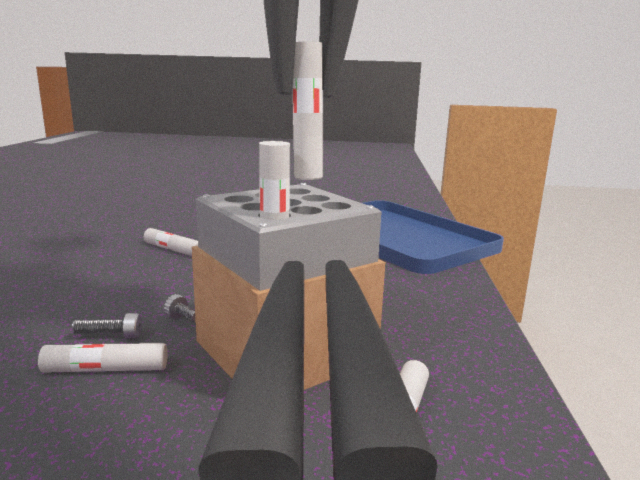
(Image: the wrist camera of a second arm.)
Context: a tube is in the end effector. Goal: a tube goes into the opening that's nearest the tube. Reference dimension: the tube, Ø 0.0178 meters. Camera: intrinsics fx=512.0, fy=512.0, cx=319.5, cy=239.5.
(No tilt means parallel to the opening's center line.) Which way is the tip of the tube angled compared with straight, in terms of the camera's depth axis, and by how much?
Toward the camera, 4°
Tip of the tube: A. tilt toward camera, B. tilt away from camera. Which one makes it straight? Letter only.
B
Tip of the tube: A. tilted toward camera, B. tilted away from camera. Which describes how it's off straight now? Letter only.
A
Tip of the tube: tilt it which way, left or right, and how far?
2° to the left
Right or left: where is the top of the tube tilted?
left
